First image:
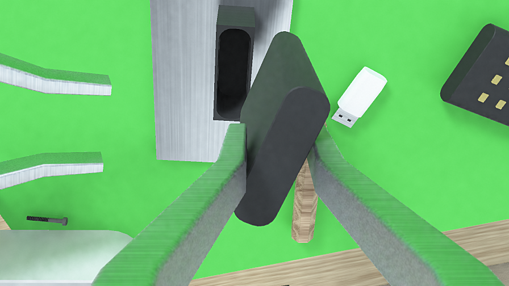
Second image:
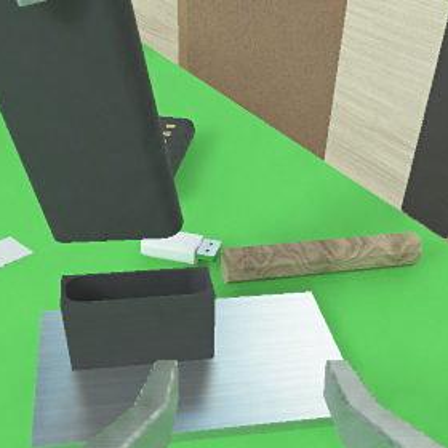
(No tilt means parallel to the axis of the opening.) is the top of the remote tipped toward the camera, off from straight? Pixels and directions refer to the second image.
yes
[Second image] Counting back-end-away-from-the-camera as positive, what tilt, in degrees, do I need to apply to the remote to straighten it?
2.0 degrees
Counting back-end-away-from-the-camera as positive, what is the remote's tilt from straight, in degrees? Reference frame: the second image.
-2.0 degrees
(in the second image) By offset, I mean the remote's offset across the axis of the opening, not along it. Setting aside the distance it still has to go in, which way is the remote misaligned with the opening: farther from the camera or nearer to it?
Farther
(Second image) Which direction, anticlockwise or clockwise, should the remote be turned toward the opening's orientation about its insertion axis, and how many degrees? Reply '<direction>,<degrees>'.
anticlockwise,19.3
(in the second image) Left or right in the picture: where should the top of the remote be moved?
Right
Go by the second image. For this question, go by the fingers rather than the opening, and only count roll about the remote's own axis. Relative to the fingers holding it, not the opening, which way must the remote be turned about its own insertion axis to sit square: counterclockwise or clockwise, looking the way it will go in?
Counterclockwise
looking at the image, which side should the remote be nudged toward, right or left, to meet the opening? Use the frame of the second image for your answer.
right
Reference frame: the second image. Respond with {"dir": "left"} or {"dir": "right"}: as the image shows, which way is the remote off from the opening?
{"dir": "left"}
